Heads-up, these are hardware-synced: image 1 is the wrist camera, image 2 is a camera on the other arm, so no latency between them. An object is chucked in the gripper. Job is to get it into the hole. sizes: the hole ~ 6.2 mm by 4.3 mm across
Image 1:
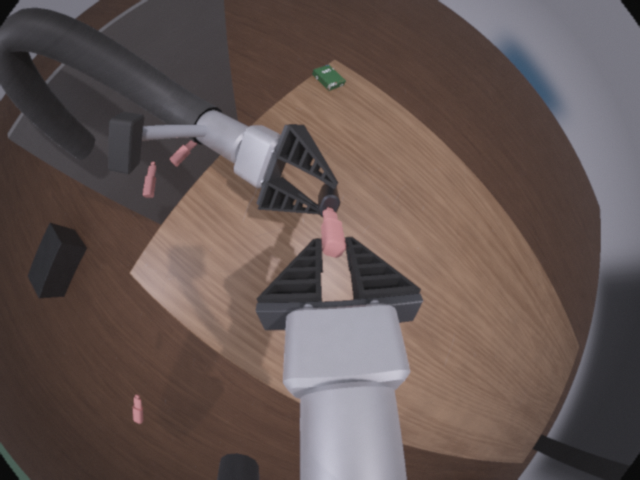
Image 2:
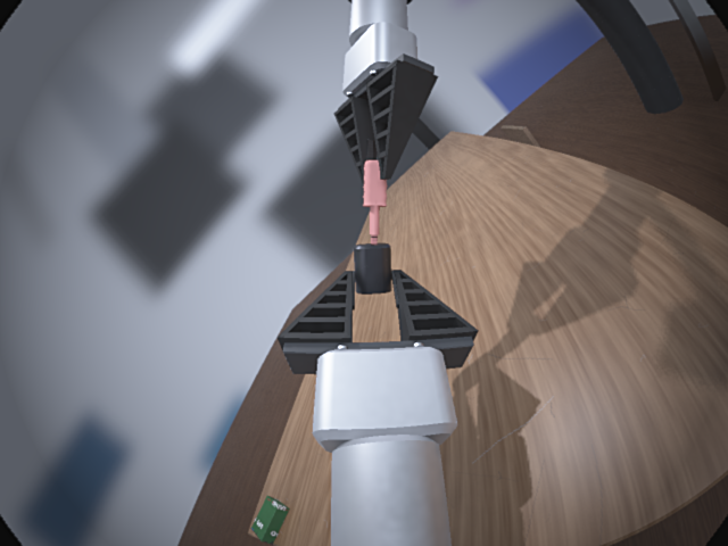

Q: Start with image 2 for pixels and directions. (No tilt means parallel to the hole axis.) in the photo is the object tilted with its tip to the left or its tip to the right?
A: left
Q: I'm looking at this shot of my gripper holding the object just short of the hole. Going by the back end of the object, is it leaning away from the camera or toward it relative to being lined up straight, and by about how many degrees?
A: Away from the camera, 2°
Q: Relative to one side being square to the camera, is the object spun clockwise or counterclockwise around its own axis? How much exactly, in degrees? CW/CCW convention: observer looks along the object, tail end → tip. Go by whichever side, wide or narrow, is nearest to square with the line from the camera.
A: Unclear from this view: somewhere between 22° clockwise and 40° counterclockwise. A closer look or another angle would help.
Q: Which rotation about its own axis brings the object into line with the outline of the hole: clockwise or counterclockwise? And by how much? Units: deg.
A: Hard to tell from this view: probably between 16° clockwise and 23° counterclockwise. I'd look again from closer, or from another side.
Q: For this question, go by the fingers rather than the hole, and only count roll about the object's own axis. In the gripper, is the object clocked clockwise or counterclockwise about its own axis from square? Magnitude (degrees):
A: Can't tell exactly from this view: probably between 42° clockwise and 4° clockwise. A closer look or another angle would help.
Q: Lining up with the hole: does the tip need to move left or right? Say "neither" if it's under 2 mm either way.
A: neither
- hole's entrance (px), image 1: (329, 209)
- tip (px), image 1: (329, 209)
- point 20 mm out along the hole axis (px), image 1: (330, 221)
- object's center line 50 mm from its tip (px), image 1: (334, 248)
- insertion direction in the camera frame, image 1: [-0.02, -0.58, 0.81]
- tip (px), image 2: (374, 243)
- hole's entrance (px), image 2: (374, 244)
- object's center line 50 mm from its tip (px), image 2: (375, 166)
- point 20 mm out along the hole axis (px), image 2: (372, 212)
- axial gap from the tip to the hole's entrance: 0.000 m
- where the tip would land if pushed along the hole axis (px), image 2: (374, 244)
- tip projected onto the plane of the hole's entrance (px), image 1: (329, 209)
